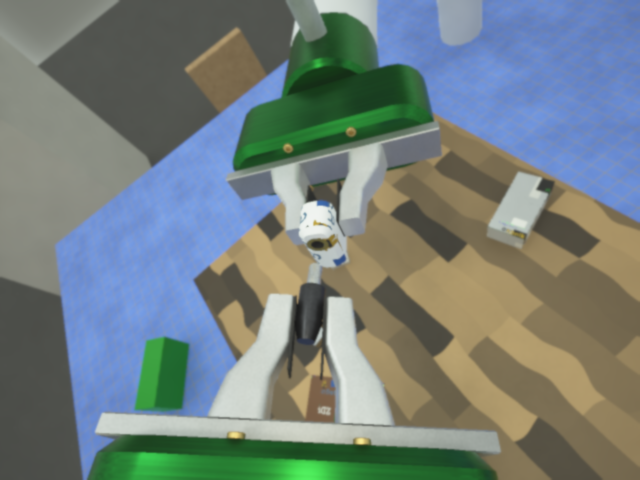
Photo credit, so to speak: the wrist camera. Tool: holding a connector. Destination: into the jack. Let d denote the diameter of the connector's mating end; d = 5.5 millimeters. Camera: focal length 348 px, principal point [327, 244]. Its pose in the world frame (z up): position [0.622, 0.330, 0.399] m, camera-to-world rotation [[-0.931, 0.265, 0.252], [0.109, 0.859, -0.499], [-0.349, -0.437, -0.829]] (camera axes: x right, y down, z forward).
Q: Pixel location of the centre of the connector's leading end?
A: [316, 265]

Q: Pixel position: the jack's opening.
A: [317, 244]

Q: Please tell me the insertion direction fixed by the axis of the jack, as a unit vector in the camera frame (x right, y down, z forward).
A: [0.04, -0.82, 0.58]

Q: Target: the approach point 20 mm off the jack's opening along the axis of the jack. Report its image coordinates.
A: [314, 285]

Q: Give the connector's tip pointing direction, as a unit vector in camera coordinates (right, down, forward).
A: [0.10, -0.81, 0.57]

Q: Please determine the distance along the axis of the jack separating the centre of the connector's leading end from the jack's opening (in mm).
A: 11 mm

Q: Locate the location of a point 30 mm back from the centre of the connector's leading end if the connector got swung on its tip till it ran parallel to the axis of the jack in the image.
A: [311, 335]

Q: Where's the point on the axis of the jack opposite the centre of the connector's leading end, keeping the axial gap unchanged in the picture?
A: [316, 265]

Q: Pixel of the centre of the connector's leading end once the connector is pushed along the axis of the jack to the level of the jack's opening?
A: [317, 244]

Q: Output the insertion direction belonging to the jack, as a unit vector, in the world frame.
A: [-0.11, -0.99, -0.13]

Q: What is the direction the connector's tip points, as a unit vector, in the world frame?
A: [-0.16, -0.98, -0.15]

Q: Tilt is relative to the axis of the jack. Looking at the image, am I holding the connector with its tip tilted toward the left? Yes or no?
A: No

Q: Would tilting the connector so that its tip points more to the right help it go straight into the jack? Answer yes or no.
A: no

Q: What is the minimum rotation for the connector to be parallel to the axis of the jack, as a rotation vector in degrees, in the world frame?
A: [-1, 0, 3]

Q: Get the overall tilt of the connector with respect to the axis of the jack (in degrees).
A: 3 degrees
